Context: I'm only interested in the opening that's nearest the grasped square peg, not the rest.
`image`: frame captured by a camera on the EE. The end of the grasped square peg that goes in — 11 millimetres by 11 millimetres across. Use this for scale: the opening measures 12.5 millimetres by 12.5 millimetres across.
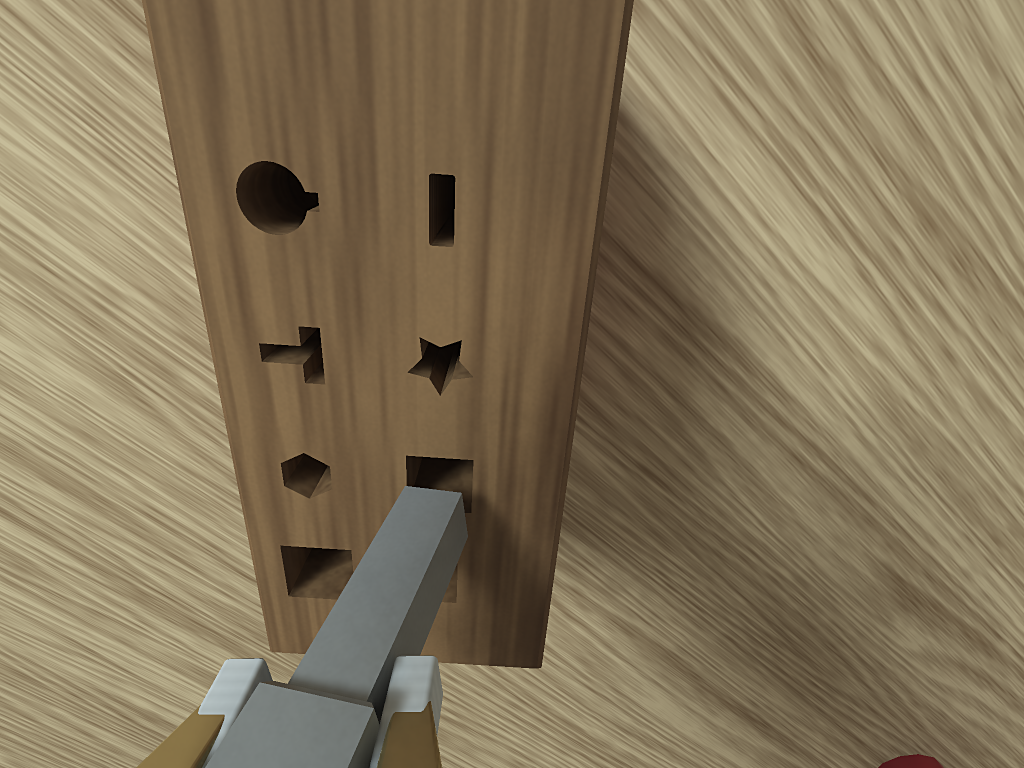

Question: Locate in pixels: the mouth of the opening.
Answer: [439, 485]
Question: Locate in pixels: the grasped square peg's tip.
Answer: [437, 510]
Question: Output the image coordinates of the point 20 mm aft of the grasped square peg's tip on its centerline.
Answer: [393, 600]
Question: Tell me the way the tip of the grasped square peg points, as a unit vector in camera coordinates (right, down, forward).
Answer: [0.23, -0.51, 0.83]
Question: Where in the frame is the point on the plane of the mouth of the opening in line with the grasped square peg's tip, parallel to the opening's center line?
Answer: [439, 499]
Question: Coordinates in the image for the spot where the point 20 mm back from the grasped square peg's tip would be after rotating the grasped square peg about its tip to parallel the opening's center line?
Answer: [418, 595]
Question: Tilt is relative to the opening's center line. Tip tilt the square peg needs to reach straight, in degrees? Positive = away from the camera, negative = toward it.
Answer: +8°
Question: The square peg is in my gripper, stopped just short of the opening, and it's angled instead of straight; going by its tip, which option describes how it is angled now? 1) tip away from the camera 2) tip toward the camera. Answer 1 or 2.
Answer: 2
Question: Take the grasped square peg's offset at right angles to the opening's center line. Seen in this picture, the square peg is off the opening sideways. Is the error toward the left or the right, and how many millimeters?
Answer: Toward the right, 0.7 mm
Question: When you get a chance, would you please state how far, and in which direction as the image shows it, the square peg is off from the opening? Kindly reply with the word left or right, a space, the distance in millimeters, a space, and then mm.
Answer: right 0.7 mm
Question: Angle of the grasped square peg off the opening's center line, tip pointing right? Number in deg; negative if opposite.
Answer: +11
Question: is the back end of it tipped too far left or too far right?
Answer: left
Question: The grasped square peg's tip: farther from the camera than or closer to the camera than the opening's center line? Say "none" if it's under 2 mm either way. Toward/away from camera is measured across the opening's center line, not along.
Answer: Farther
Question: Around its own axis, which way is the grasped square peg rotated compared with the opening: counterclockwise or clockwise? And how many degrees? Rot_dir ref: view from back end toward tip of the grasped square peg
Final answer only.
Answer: 7 degrees counterclockwise
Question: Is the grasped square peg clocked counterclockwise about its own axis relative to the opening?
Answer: Yes
